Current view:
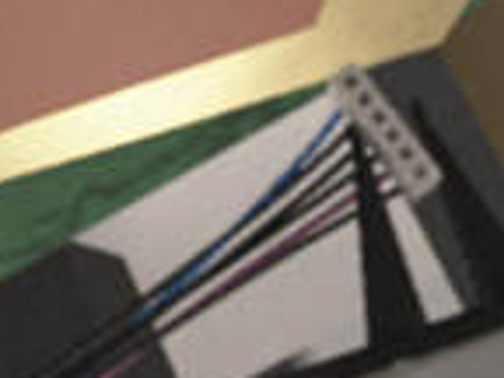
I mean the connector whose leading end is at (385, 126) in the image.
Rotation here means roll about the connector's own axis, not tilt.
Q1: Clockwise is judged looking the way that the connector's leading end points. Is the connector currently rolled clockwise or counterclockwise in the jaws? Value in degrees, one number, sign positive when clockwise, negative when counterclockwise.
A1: 18

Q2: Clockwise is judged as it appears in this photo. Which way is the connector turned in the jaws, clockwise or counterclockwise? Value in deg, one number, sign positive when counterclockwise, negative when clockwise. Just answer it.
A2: 18
